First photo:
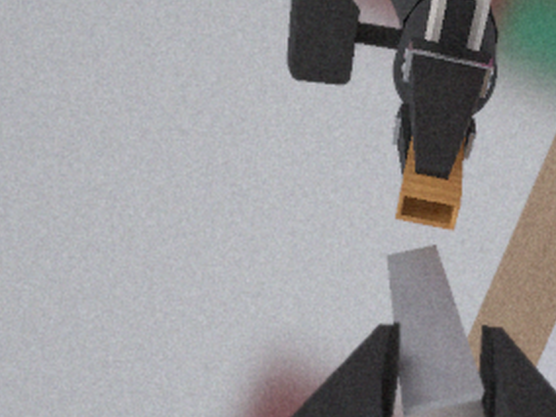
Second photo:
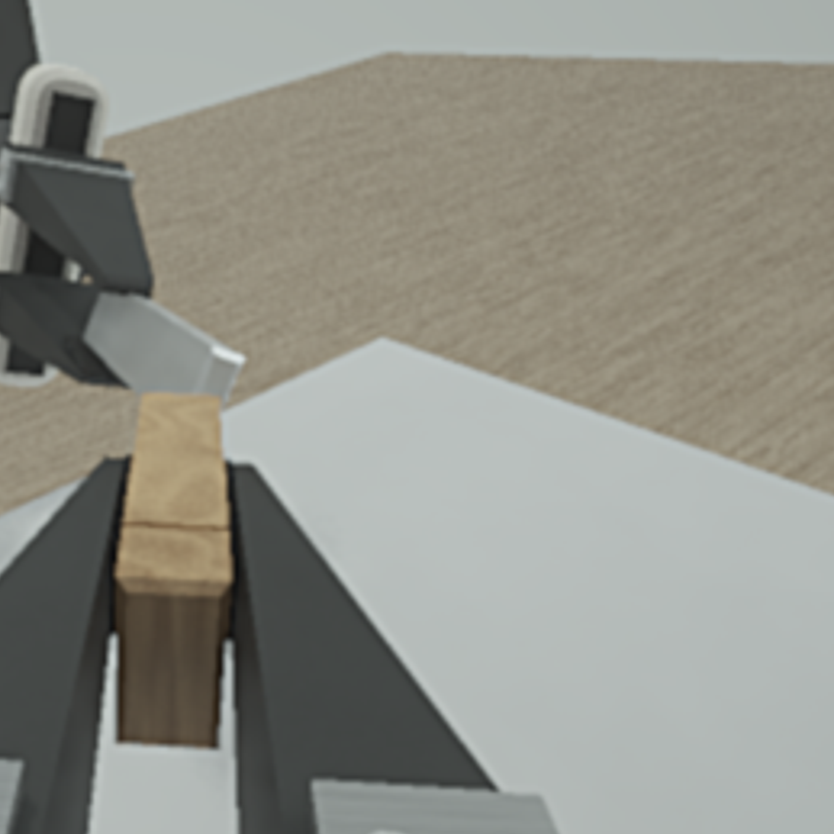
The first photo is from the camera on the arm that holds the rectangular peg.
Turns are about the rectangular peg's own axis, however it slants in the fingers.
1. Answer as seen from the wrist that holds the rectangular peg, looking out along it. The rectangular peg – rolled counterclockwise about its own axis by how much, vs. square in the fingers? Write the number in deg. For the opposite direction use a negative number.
12

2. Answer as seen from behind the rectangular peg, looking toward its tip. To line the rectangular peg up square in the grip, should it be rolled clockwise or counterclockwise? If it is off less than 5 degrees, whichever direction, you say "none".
clockwise

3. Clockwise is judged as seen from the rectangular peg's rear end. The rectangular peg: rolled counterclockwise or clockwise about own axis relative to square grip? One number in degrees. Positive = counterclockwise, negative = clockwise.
12

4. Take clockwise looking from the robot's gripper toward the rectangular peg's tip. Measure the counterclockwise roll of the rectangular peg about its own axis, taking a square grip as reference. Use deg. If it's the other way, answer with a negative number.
12

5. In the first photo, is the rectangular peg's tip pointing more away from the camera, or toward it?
away
